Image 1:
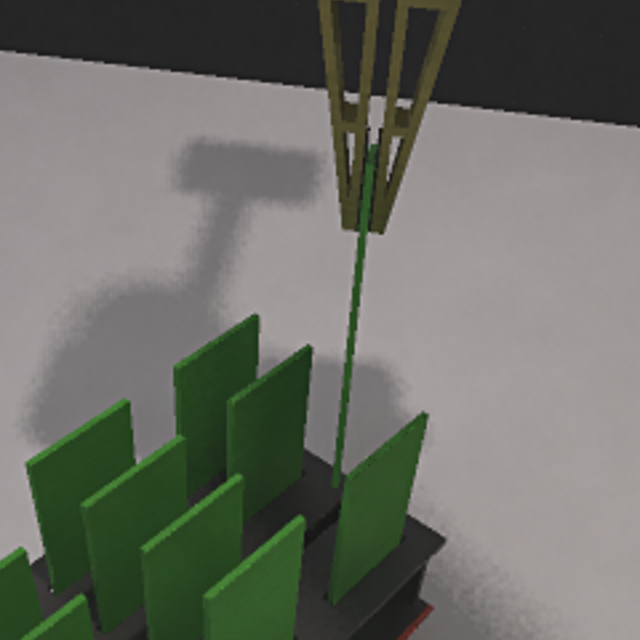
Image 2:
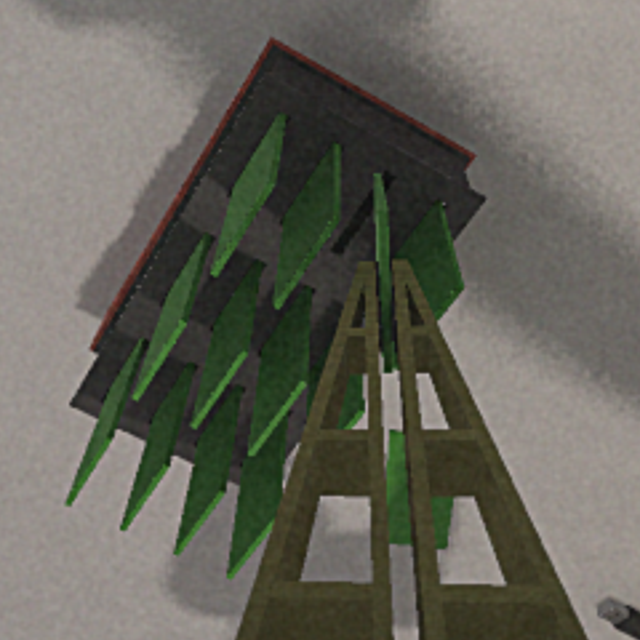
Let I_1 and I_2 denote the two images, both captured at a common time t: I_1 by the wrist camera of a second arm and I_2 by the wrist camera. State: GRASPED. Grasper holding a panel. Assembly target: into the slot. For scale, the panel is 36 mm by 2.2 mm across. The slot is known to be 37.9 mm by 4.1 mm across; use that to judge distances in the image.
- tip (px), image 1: [338, 462]
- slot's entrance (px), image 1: [313, 531]
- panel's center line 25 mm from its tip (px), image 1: [346, 387]
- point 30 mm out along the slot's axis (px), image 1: [321, 467]
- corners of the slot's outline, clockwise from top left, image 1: [271, 560], [344, 498], [353, 504], [281, 567]
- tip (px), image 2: [378, 228]
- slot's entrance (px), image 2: [362, 214]
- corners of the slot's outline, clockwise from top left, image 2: [385, 171], [395, 176], [339, 256], [330, 251]
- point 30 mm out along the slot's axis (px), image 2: [364, 256]
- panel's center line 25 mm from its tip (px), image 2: [380, 241]
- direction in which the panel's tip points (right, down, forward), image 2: [0.10, -0.07, 0.99]
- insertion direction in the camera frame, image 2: [0.06, -0.40, 0.92]
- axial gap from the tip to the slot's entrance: 25.1 mm
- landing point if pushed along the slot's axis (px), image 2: [375, 194]
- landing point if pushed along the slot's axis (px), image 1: [330, 516]

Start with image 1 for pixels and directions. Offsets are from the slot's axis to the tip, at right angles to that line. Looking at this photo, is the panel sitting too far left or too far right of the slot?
It's sitting too far right.

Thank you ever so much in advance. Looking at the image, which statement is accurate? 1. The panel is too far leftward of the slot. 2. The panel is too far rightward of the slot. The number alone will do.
2

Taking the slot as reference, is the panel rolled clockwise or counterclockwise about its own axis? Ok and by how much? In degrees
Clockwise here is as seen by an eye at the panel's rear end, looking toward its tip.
34° counterclockwise

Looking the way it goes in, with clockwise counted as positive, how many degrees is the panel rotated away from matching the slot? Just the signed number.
-34

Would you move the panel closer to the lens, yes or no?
Yes

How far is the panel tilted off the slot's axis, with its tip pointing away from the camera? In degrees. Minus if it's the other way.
-19
